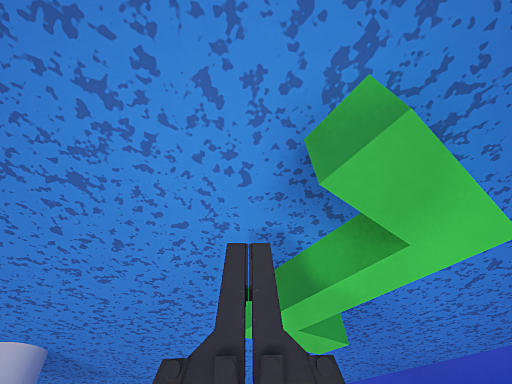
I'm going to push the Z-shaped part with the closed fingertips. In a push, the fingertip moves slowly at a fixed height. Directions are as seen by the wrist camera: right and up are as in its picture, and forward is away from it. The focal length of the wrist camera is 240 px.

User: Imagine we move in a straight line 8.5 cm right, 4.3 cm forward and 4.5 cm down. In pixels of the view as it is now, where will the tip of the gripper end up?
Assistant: (386, 307)

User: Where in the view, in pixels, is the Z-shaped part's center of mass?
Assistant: (333, 274)

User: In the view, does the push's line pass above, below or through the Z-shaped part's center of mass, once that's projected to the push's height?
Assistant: Through it

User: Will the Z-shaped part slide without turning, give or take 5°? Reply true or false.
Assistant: true
